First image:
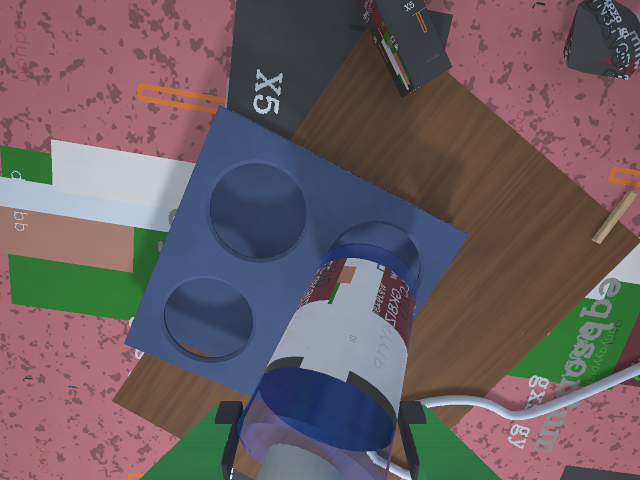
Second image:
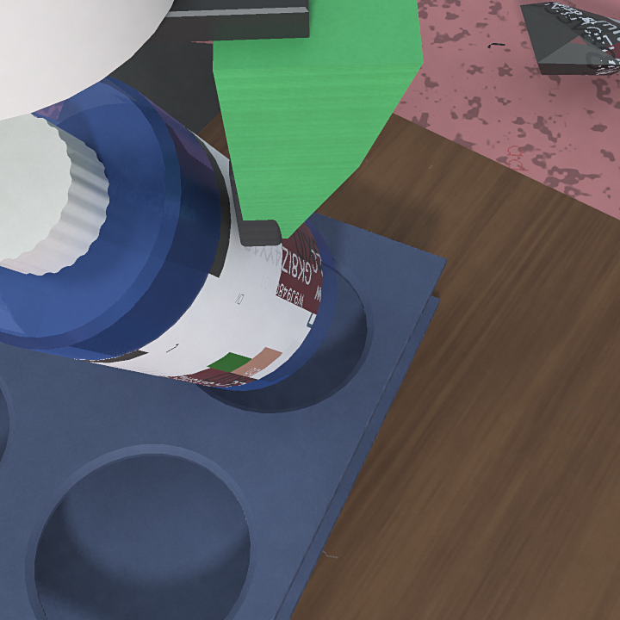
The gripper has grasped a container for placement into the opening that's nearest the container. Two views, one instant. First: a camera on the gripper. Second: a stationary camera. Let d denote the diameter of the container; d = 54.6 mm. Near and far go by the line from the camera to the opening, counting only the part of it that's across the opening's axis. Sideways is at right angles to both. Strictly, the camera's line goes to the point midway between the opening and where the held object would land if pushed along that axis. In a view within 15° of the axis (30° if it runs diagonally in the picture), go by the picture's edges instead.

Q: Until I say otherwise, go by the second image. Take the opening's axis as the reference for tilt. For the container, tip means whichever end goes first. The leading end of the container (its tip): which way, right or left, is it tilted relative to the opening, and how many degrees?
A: Right, 21°
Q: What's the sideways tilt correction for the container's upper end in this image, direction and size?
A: Right, 21°
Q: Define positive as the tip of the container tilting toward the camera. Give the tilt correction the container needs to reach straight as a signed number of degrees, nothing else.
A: 20
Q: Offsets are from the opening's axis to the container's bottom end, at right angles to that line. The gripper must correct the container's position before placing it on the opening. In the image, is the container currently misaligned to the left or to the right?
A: To the left
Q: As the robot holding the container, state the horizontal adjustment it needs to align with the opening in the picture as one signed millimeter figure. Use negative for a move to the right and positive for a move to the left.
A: -6.5 mm
